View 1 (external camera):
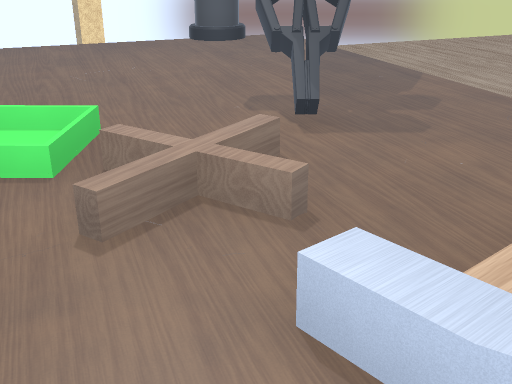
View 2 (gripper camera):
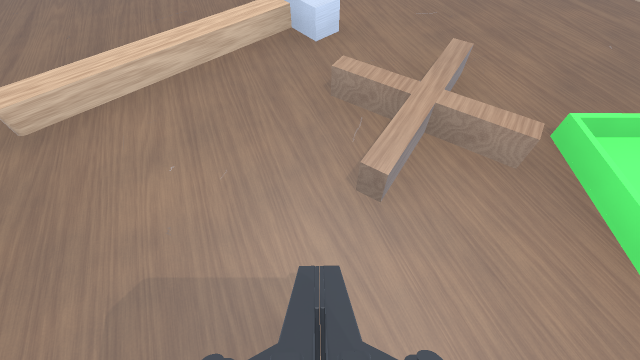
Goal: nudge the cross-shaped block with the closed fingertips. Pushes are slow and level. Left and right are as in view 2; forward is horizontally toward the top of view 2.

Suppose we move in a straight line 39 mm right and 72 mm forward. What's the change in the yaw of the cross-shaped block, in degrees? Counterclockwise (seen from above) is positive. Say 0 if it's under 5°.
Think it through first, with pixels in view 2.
The push goes from (319, 293) to (391, 158).
In view 2, it goes mostly up.
The center of mass is at (422, 107). Projected to the push's height, it's at (424, 103).
The push's line passes through the center of mass.
Pushing up, through the center of mass, slides it with almost no turn.
Answer: 0

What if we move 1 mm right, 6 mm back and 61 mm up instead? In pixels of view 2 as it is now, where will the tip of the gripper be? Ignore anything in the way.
(323, 239)

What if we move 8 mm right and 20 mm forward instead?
(336, 247)

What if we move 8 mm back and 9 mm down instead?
(319, 321)

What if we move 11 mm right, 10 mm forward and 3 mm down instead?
(344, 273)
